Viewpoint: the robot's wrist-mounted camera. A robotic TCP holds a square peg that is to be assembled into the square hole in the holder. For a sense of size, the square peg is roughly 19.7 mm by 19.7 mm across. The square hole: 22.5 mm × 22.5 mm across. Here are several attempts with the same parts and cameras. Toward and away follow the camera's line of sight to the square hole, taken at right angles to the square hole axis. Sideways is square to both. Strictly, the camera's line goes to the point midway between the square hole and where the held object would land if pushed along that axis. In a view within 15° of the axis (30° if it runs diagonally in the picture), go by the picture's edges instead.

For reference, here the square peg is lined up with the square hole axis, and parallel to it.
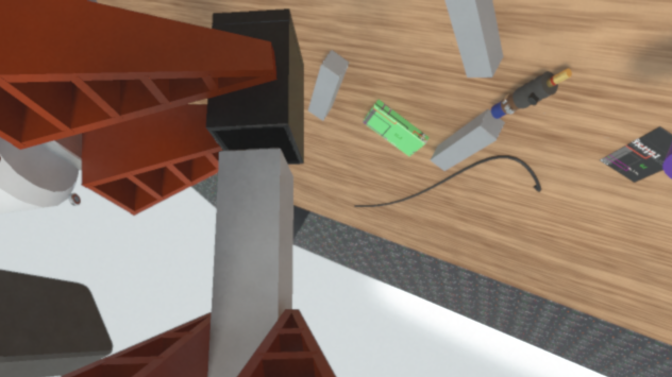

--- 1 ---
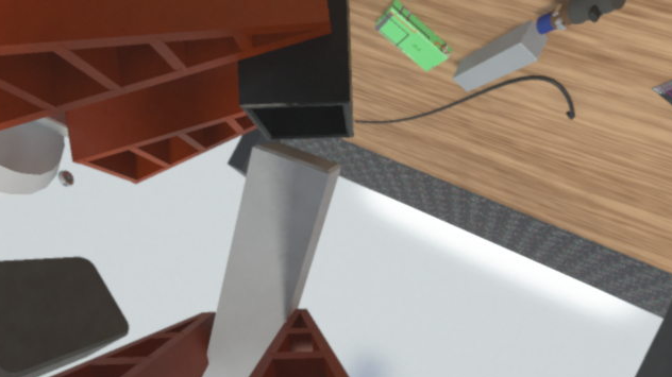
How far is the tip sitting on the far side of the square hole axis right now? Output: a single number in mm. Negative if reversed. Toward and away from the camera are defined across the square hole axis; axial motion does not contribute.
-1.8
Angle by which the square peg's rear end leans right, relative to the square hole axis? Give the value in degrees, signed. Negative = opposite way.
-17
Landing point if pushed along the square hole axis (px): (300,121)

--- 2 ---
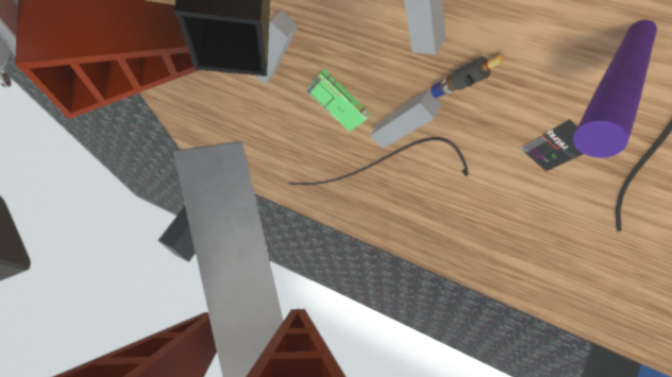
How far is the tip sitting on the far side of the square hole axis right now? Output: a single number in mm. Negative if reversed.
-2.3
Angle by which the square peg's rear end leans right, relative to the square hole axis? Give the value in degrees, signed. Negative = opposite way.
+15
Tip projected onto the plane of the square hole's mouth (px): (221,42)
